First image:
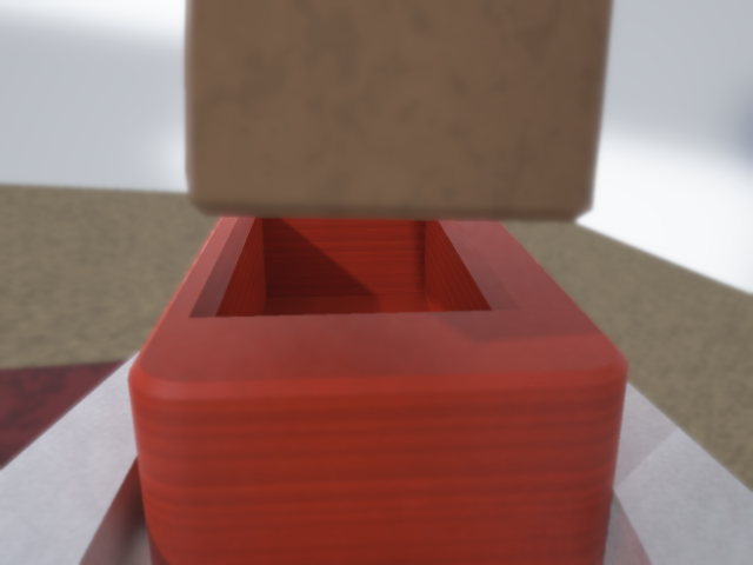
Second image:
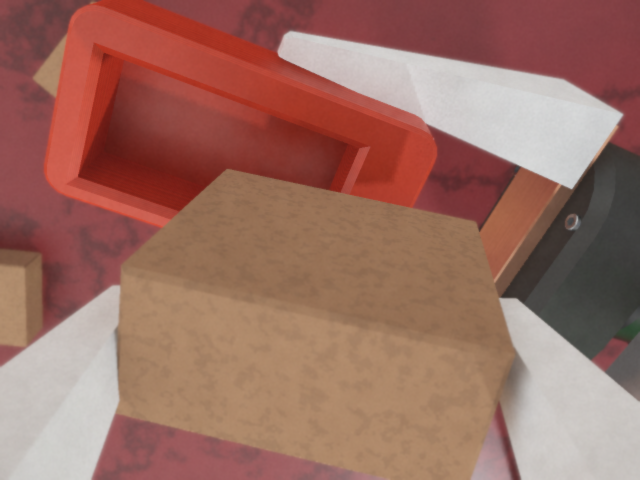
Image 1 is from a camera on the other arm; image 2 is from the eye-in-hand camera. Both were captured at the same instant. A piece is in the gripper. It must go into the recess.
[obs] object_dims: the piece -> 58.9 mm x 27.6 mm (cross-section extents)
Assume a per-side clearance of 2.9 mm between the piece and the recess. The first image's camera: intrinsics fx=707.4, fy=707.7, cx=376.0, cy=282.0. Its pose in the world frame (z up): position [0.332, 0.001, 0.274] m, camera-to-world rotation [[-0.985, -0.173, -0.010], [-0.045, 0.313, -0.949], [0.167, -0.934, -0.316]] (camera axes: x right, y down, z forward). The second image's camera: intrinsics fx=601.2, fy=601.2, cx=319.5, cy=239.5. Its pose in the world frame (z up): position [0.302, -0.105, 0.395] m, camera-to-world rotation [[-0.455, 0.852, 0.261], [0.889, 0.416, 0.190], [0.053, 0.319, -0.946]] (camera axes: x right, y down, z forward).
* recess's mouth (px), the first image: [348, 234]
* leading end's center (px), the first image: [322, 194]
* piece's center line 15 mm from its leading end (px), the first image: [326, 45]
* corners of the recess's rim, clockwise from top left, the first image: [260, 193], [426, 191], [499, 304], [209, 310]
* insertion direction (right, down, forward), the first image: [0.00, 0.95, 0.33]
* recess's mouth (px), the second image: [215, 165]
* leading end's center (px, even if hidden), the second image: [339, 247]
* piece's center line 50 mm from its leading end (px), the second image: [306, 360]
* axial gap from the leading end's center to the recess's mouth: 13.7 mm
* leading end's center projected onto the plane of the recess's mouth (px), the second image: [338, 222]
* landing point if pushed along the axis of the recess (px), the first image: [325, 315]
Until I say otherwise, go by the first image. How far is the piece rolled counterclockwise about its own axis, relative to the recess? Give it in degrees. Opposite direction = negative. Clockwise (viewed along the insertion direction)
11
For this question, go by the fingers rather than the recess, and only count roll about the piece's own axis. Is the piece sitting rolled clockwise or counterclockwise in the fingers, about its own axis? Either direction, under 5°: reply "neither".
clockwise
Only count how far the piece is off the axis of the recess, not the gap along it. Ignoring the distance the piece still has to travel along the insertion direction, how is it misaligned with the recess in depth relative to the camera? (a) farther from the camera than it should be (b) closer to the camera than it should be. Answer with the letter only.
b
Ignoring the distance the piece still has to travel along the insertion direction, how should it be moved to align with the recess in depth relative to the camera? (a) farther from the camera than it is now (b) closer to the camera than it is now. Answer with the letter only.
a
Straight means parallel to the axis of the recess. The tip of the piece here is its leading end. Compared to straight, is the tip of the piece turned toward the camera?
Yes
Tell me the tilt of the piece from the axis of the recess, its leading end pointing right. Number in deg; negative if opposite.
-3
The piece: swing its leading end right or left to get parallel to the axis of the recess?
right
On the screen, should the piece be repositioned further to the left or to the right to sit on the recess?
It should be repositioned further to the right.
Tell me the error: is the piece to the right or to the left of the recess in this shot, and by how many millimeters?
To the left, 3.2 millimeters
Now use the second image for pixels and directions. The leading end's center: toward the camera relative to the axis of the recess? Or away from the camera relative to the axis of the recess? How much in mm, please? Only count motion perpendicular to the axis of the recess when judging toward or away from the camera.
away, 9.1 mm
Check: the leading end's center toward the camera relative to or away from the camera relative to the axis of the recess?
away
